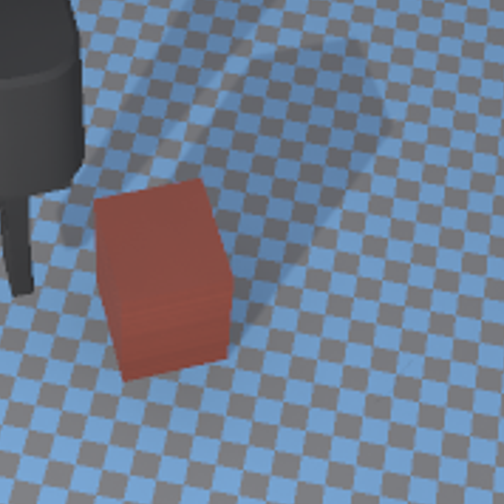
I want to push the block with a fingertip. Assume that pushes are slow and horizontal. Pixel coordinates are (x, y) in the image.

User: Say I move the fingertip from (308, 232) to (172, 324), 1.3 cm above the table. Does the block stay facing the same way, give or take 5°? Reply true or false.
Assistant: false
